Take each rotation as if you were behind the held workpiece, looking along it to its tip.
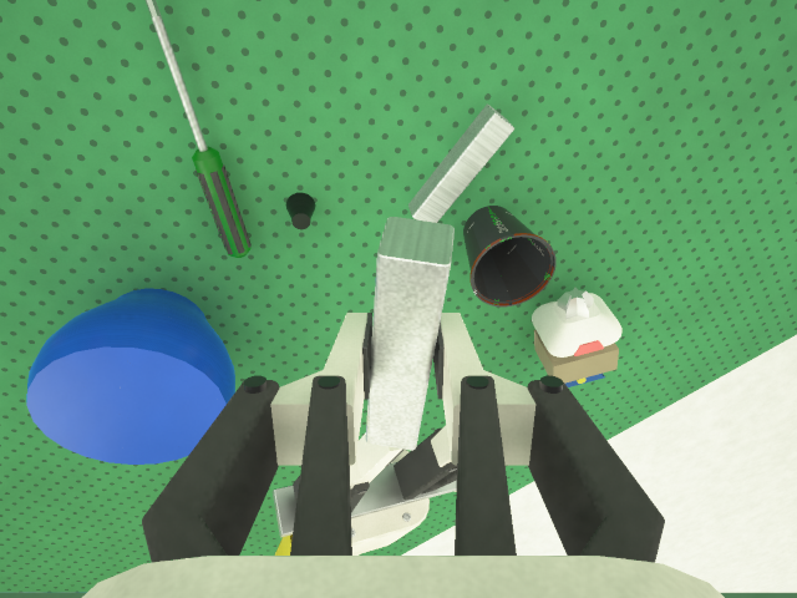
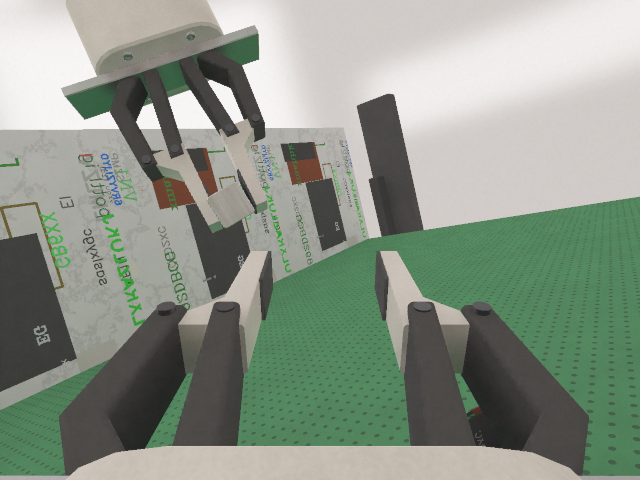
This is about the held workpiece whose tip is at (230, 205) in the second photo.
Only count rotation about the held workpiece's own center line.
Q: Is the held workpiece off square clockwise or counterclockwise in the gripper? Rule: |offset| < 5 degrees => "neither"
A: clockwise
